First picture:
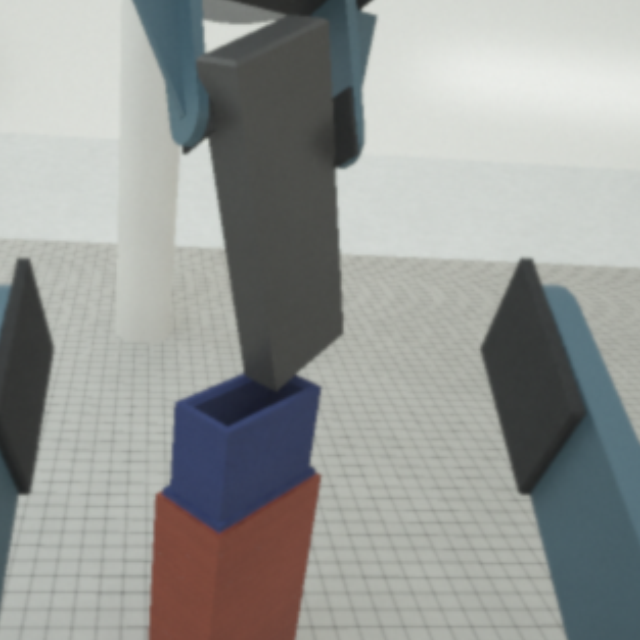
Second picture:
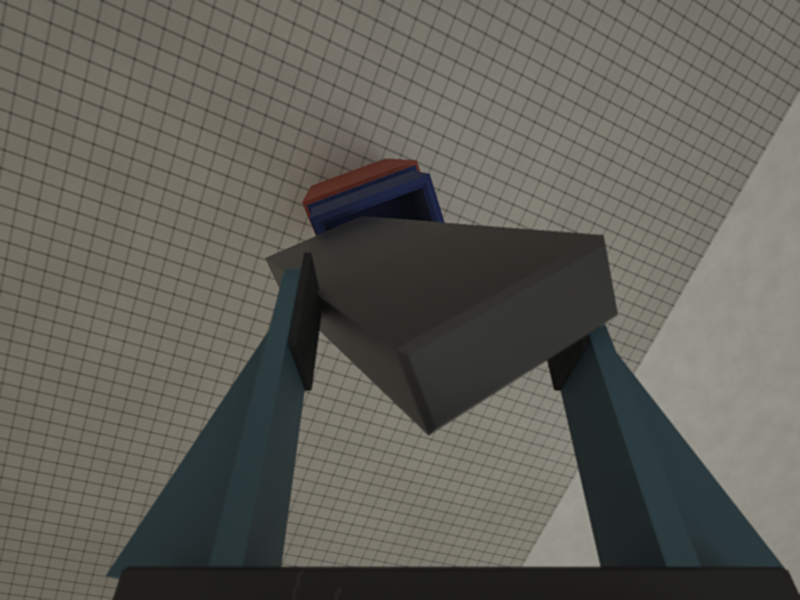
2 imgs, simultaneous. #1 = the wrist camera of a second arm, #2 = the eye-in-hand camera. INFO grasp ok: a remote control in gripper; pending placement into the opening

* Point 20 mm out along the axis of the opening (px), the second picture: (386, 234)
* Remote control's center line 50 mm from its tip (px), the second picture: (365, 271)
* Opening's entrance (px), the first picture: (250, 394)
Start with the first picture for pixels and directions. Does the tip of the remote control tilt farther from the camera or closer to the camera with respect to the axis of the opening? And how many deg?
Farther, 13°
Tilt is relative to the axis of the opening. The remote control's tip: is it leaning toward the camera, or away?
away
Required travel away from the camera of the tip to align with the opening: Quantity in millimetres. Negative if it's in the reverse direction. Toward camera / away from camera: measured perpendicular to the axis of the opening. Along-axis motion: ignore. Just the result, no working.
-22.0
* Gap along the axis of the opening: 7.2 mm
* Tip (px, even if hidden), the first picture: (295, 356)
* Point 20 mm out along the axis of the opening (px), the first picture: (255, 346)
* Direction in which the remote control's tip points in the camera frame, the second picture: [-0.42, -0.20, 0.89]
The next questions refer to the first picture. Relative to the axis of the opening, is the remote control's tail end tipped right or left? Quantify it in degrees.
Left, 11°
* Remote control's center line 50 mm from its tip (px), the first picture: (284, 247)
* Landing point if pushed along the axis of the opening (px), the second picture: (322, 250)
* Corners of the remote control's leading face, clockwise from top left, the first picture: (249, 377), (312, 325), (339, 336), (276, 390)
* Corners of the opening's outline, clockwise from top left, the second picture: (323, 224), (423, 187), (435, 227), (339, 263)
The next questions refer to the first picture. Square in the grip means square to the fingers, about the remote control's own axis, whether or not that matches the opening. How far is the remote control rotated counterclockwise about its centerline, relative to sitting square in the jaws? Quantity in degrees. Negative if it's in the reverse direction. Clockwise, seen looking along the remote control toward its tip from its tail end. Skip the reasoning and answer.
21
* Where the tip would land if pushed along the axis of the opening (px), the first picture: (293, 372)
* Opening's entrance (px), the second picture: (380, 226)
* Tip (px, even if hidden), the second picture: (321, 254)
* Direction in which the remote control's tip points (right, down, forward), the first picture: [0.14, 0.79, 0.60]
